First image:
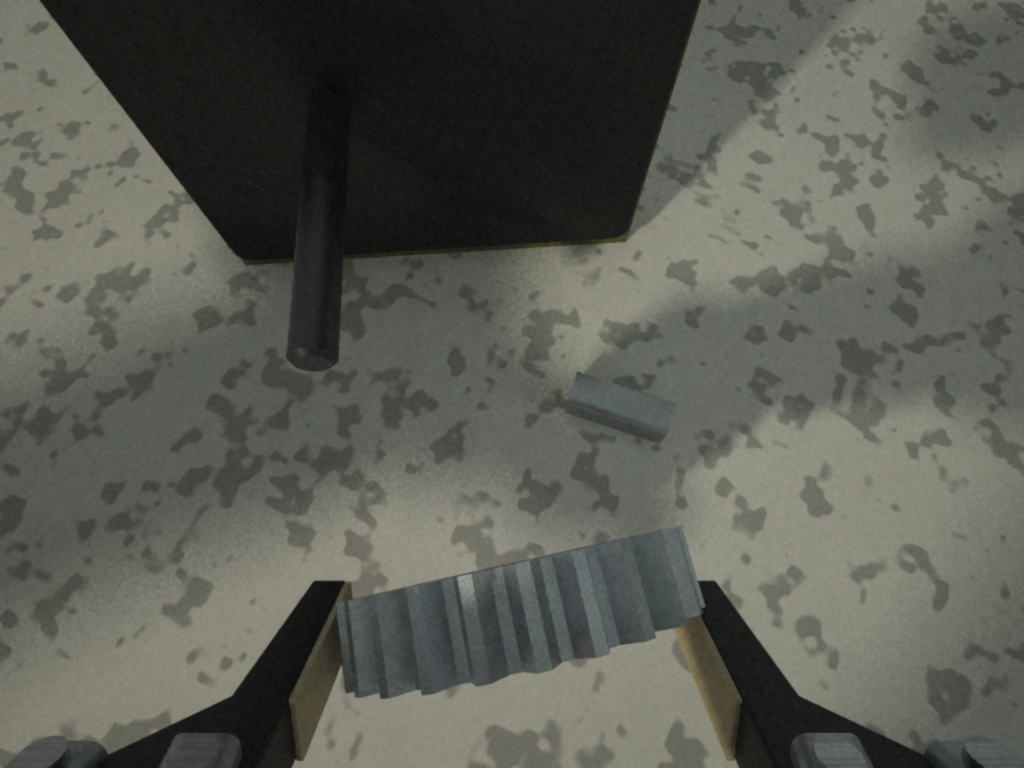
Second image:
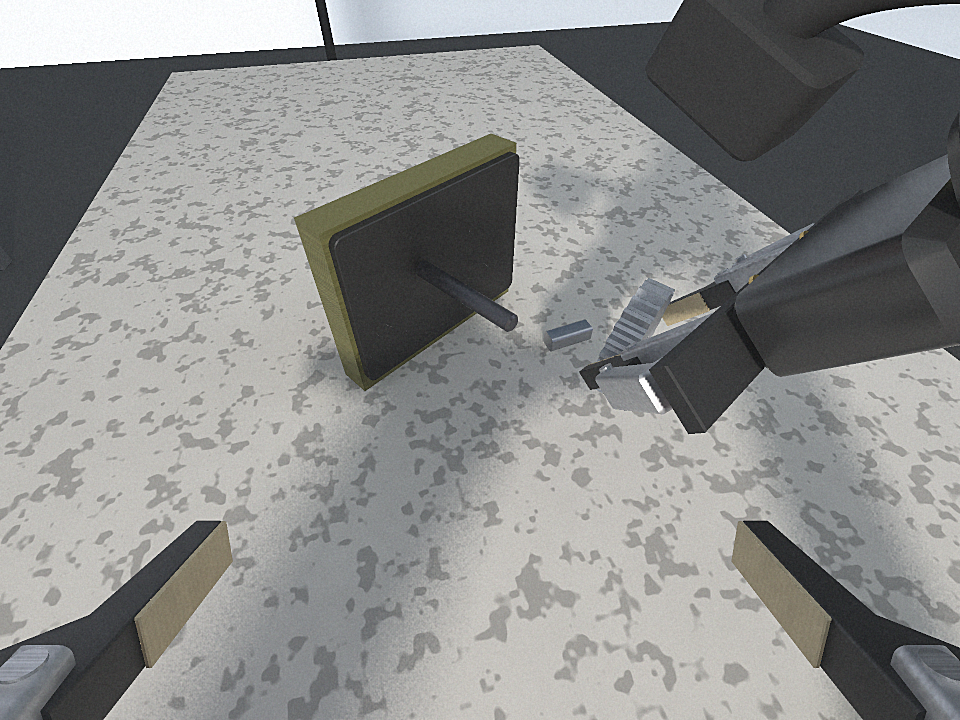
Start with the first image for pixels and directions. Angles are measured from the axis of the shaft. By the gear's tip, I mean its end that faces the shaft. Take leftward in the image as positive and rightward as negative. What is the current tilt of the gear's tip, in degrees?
8°
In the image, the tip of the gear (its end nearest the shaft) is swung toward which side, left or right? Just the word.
left
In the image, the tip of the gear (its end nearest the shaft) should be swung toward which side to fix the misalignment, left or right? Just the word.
right
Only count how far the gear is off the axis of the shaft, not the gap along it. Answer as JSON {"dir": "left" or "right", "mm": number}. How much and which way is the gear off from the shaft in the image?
{"dir": "right", "mm": 32}
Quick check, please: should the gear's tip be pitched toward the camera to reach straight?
No
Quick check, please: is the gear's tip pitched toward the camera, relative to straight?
Yes
